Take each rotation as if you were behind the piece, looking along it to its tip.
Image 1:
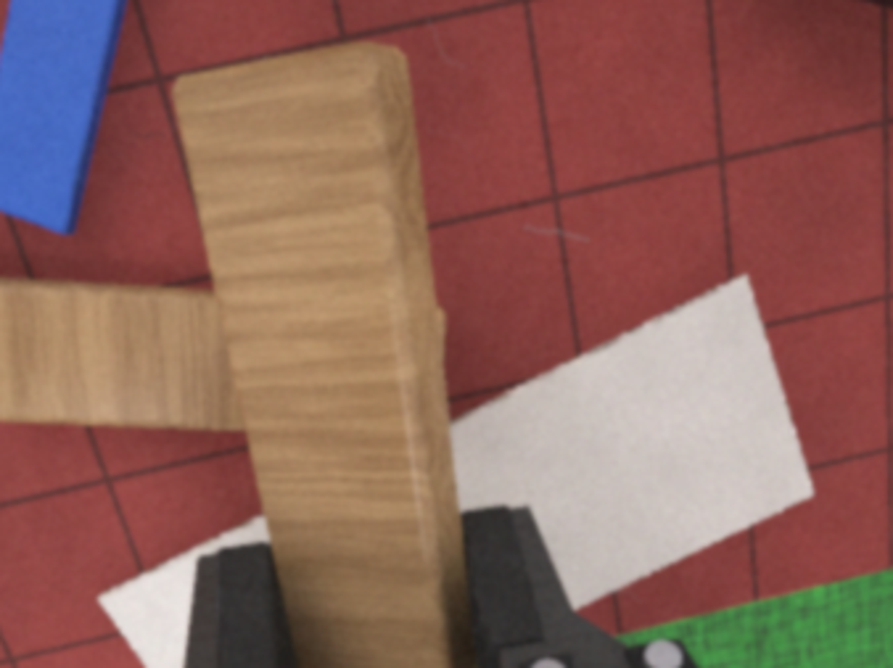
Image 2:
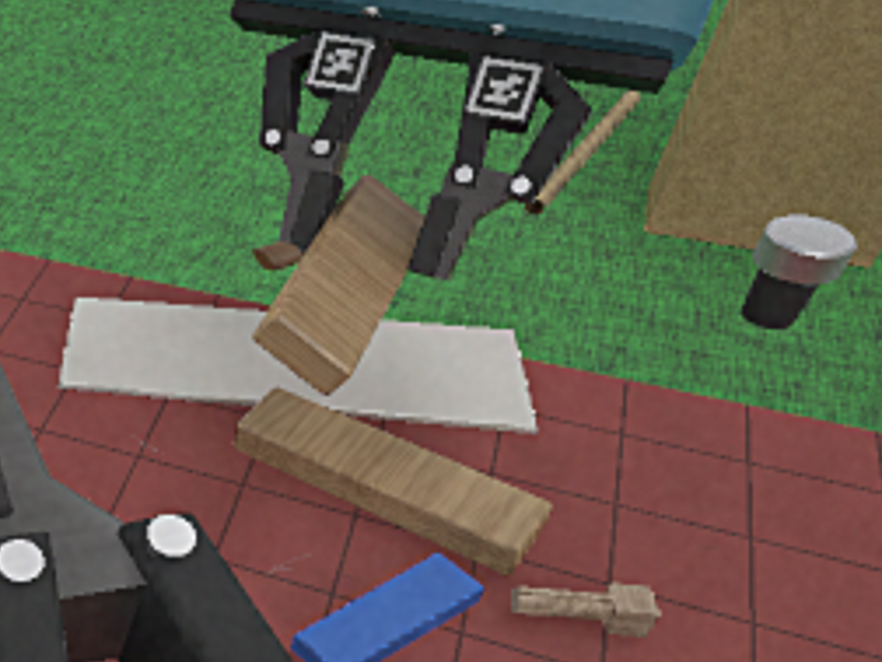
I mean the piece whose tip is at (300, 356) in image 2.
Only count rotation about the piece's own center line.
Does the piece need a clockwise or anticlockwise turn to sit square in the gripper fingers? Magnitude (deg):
clockwise, 28.1 degrees
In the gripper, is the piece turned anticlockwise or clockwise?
anticlockwise
